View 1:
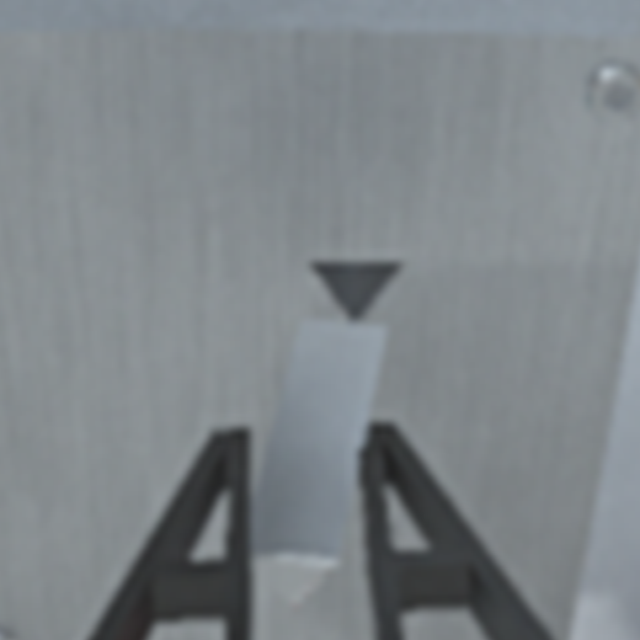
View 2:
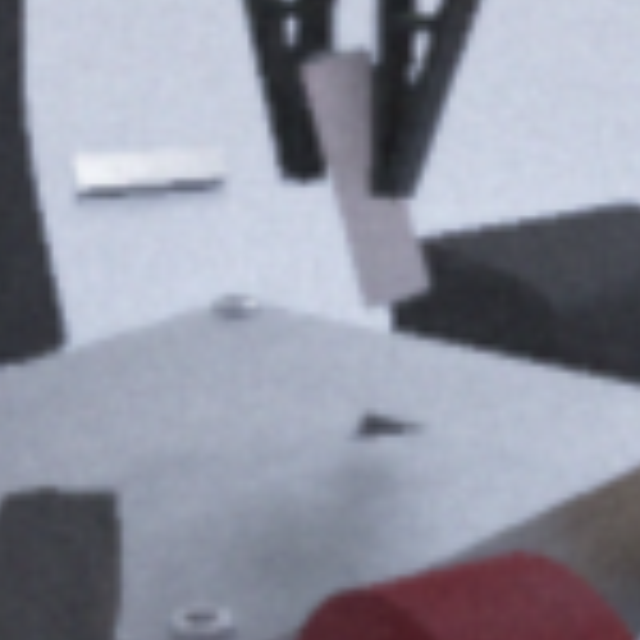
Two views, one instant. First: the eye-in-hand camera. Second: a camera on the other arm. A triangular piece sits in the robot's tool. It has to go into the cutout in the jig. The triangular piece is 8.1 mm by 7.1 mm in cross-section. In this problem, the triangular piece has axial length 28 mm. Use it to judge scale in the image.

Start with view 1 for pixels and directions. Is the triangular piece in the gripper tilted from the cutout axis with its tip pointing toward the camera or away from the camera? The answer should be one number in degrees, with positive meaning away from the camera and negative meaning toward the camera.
-6
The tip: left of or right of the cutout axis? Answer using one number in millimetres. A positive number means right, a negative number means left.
-1.4
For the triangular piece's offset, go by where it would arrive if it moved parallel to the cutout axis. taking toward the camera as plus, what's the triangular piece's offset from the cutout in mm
+3.6 mm
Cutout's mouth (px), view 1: (355,285)
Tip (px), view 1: (345,338)
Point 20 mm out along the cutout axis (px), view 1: (366,410)
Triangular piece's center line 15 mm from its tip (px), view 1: (317,455)
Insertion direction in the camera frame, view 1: [-0.08, -0.63, 0.77]
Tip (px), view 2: (389,298)
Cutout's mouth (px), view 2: (383,426)
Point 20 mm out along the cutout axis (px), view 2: (380,252)
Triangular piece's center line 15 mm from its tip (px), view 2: (356,170)
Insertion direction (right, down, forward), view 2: [0.01, 0.99, 0.16]
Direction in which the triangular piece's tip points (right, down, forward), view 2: [0.24, 0.96, 0.12]
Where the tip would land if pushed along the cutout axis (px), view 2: (391,415)
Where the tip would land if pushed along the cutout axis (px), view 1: (339,257)
